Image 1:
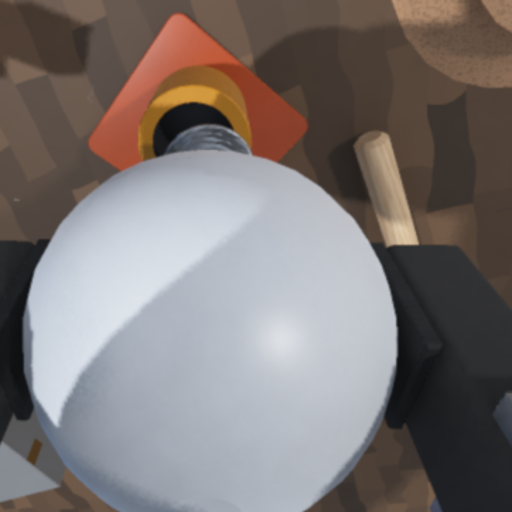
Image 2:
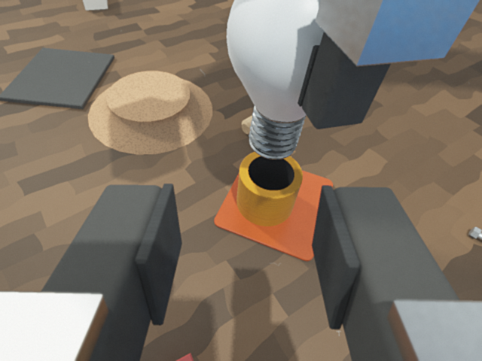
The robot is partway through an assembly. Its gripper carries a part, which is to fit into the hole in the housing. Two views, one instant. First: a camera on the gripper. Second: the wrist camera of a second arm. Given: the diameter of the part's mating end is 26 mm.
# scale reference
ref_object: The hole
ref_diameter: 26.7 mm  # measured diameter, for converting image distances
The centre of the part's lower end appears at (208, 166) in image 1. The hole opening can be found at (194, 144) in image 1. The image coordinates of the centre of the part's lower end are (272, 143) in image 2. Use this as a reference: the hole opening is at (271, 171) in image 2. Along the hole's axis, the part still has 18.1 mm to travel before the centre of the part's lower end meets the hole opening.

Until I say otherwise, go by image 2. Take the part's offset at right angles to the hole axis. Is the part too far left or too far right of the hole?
left
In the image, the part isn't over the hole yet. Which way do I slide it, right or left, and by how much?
Right, 2.7 mm
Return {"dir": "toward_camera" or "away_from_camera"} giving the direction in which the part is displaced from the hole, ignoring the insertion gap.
{"dir": "away_from_camera"}
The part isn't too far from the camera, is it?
Yes, it is.
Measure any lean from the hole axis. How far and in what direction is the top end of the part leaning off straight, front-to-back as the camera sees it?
2° away from the camera
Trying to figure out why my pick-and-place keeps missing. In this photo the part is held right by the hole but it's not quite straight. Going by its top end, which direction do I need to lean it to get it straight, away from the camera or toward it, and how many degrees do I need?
Toward the camera, 2°
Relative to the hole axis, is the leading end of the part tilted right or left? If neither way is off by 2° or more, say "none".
none
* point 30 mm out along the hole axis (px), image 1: (188, 186)
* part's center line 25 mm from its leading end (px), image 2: (280, 105)
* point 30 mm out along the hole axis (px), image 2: (279, 133)
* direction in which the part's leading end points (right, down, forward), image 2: [-0.08, 0.65, 0.76]
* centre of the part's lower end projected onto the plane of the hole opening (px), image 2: (267, 165)
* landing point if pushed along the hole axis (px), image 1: (209, 143)
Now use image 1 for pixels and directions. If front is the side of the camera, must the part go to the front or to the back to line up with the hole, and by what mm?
To the back, 0.8 mm.
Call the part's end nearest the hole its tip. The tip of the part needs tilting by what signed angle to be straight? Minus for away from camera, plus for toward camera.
-2°
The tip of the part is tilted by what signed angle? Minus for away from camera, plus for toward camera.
+2°
